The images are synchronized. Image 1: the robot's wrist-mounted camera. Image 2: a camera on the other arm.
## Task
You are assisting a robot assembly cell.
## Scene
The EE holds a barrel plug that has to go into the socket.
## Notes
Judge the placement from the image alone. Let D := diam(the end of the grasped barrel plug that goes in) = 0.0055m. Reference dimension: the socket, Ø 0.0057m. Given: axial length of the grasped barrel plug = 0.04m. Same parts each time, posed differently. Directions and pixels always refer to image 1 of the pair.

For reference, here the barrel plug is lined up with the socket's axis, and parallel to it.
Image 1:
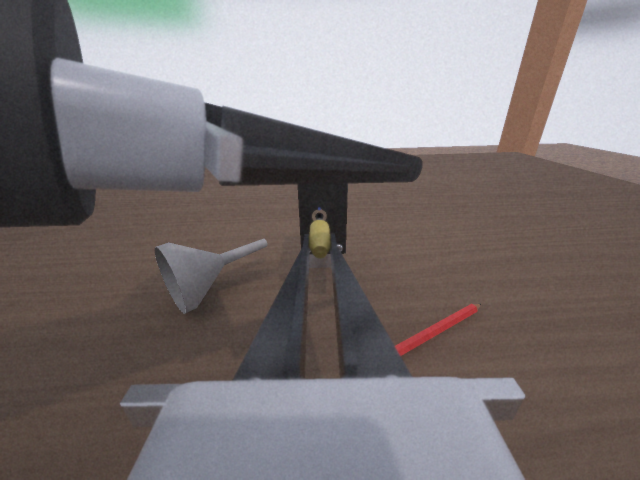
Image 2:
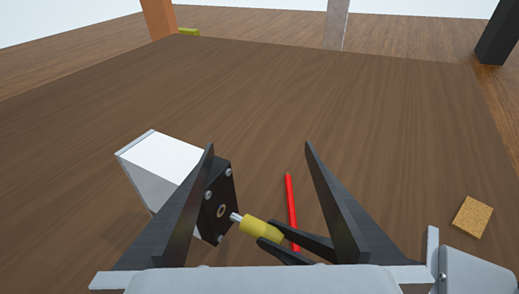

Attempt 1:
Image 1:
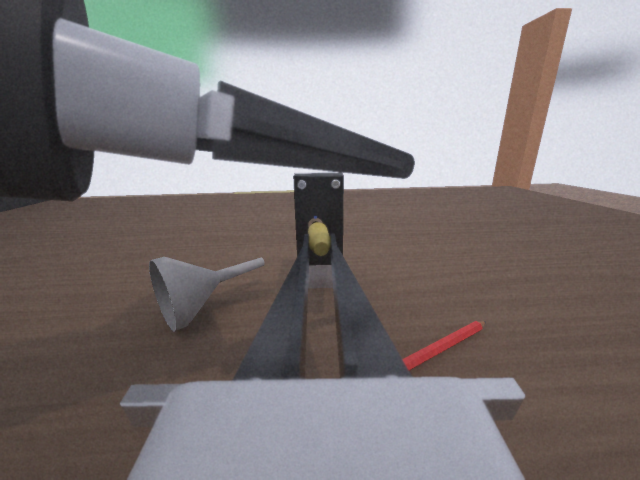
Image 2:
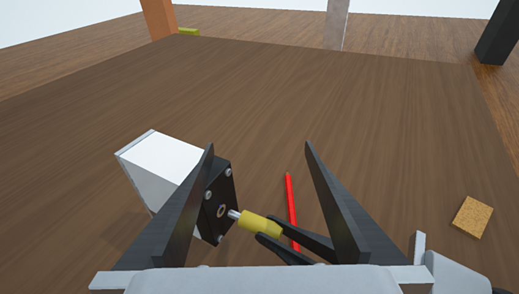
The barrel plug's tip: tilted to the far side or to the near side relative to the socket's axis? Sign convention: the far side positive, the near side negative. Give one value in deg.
-0.1

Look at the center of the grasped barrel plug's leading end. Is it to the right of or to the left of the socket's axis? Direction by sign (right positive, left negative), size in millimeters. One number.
+0.8

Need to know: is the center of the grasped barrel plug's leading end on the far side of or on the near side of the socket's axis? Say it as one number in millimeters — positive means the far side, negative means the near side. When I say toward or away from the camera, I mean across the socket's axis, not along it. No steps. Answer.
-1.0

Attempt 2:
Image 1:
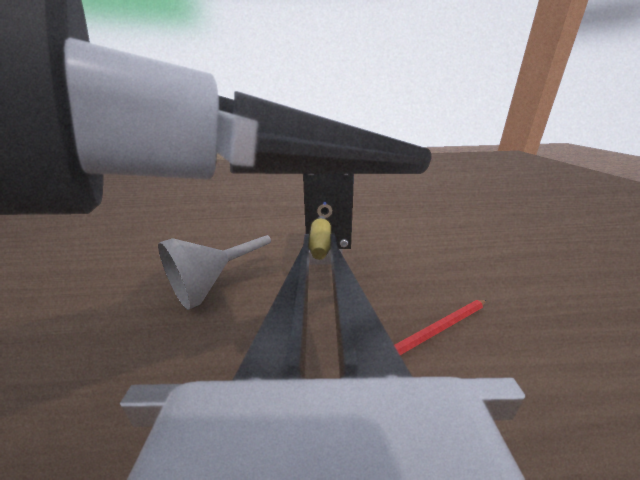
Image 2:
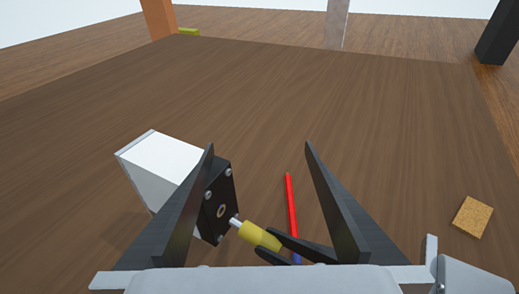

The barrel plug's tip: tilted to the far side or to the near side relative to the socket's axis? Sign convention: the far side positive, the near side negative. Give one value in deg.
-3.6

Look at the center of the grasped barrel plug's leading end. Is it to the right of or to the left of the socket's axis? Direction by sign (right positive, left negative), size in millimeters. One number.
-2.5

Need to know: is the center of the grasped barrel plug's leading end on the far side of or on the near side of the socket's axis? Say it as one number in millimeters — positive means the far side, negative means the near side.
+1.9
